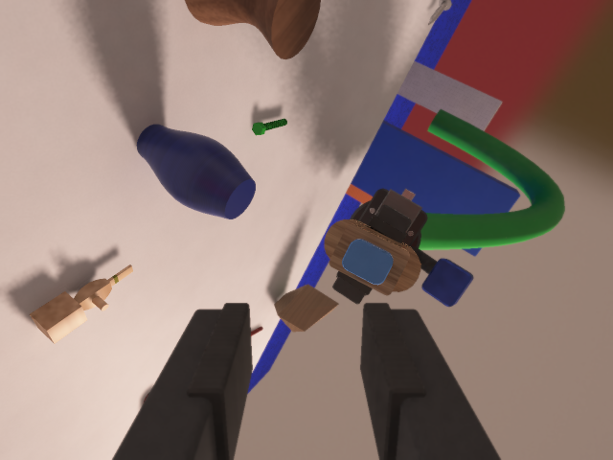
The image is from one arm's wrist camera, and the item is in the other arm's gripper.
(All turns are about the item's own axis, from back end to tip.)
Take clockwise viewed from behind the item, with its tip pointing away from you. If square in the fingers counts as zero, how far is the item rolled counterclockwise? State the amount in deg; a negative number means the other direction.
-5.1
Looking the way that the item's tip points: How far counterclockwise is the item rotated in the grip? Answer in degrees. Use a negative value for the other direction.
-5.1
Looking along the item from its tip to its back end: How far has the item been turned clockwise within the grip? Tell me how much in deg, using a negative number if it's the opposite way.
-5.1
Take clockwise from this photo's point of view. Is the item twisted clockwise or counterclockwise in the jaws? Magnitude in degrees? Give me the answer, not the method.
Counterclockwise, 5.1 deg
